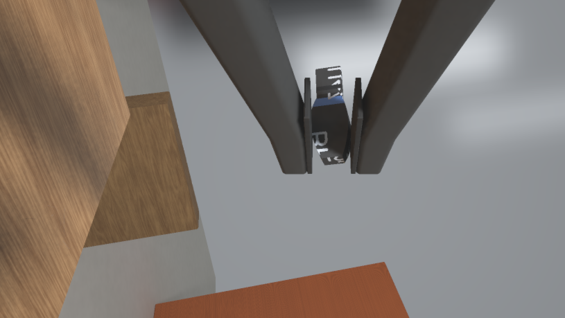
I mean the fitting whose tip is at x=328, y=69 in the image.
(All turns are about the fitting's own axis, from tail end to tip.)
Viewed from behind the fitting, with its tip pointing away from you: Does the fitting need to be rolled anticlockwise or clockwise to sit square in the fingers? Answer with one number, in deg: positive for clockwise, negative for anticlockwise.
10.3
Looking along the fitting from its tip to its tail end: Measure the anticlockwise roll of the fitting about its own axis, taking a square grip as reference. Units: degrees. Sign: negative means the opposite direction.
-10.3
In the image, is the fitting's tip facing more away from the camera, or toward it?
Away
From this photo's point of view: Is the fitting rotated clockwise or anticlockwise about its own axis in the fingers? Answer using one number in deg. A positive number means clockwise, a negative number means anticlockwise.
-10.3
